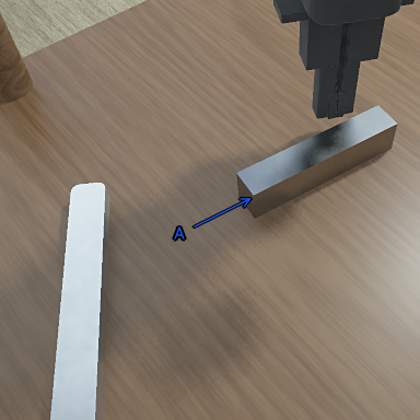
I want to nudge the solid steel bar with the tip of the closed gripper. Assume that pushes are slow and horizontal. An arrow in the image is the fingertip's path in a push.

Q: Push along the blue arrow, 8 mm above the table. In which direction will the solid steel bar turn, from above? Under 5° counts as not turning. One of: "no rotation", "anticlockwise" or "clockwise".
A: no rotation
